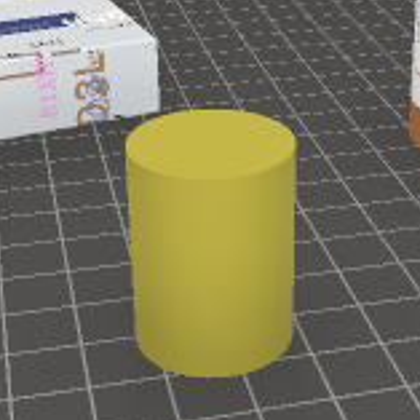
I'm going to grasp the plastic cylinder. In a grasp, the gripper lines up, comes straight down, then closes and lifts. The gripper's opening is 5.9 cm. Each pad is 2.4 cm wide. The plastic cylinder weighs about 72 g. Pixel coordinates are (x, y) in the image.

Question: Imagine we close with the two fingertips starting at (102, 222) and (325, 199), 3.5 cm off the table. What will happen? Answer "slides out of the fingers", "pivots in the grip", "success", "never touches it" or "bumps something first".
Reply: success
